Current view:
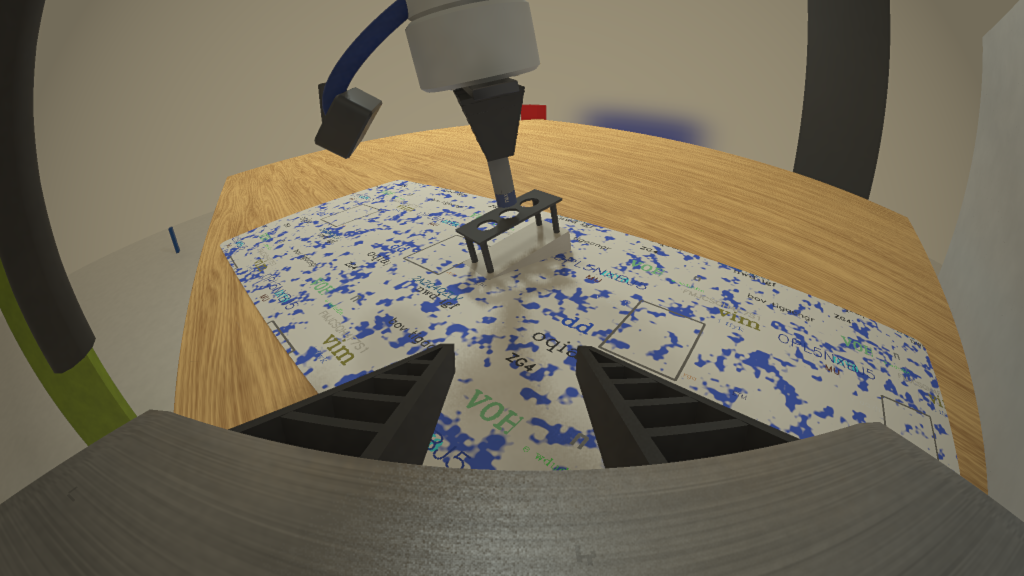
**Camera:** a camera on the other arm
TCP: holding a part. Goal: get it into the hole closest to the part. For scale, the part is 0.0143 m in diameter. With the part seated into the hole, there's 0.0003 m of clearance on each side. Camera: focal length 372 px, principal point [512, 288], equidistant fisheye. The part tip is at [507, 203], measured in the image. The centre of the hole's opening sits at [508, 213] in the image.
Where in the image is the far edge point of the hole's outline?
[508, 208]
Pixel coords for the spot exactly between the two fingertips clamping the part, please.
[497, 153]
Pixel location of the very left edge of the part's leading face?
[497, 205]
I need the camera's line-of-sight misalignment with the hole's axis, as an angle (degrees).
64
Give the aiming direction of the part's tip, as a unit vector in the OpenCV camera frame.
[0.18, 0.77, 0.61]
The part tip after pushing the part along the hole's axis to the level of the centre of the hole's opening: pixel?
[509, 213]
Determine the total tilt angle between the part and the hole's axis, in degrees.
0
